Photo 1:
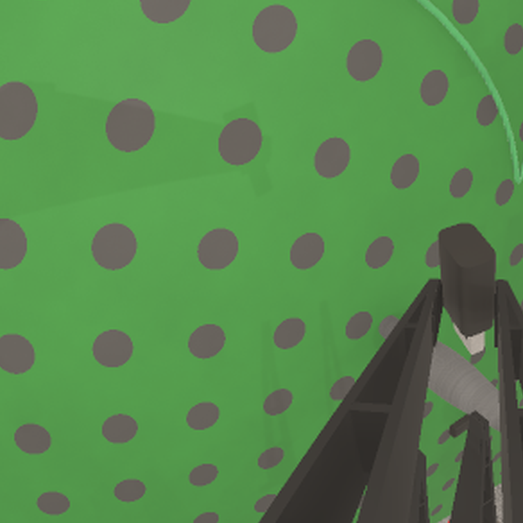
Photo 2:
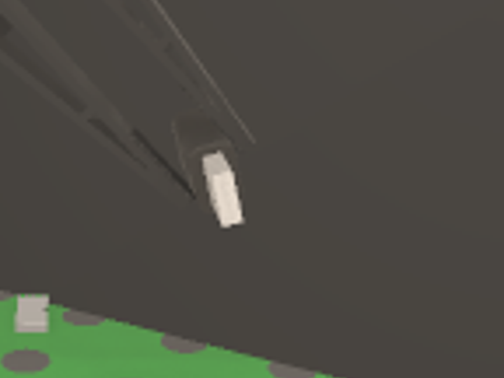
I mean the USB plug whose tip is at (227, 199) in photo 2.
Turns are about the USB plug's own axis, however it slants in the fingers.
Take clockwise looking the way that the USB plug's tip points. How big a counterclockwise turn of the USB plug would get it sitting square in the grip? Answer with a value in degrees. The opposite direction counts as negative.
-29
